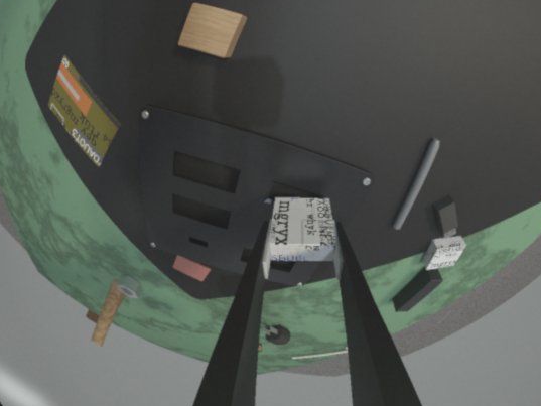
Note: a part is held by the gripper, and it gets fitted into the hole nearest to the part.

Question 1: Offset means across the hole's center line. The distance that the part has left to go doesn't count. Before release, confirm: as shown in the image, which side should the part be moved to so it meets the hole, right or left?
Left

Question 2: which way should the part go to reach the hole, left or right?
left

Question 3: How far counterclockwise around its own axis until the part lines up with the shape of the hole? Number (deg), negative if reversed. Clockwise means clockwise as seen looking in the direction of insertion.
-19

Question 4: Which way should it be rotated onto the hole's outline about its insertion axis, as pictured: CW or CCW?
CW

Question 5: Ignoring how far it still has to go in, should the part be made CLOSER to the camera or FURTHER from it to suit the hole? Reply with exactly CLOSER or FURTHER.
FURTHER

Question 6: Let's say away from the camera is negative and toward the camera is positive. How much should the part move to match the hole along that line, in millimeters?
-3.0 mm
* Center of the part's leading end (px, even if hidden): (302, 206)
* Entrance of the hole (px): (294, 199)
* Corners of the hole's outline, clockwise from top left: (273, 183), (321, 198), (313, 213), (267, 200)
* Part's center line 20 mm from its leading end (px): (302, 229)
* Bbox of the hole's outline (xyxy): [267, 183, 321, 213]
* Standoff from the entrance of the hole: 11.1 mm
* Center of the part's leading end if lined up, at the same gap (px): (293, 210)
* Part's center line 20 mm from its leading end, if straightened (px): (302, 229)
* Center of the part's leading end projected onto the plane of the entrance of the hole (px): (301, 195)
